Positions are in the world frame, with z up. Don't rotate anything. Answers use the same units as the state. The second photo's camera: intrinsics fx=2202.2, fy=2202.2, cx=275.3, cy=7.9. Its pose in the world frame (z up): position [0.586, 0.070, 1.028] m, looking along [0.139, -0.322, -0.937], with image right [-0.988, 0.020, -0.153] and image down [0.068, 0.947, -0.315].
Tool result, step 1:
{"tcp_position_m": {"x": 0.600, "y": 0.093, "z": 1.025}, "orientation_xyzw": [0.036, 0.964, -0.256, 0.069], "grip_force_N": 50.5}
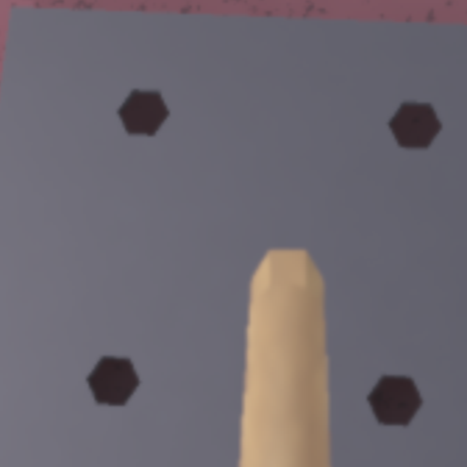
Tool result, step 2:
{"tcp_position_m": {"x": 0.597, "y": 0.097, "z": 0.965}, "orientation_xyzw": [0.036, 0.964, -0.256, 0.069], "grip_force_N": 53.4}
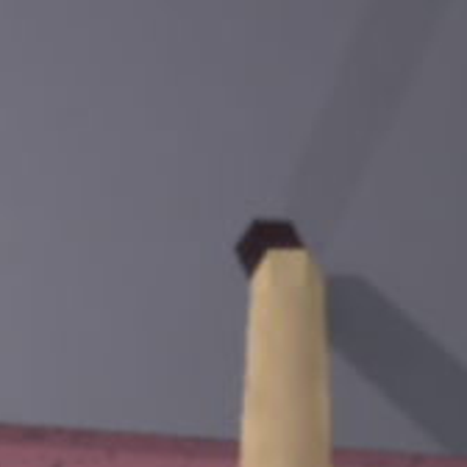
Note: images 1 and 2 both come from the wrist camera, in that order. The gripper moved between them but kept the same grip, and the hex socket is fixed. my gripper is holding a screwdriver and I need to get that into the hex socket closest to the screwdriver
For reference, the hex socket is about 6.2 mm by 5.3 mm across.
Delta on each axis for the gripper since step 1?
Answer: {"x": -0.003, "y": 0.004, "z": -0.060}

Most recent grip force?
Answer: 53.4 N
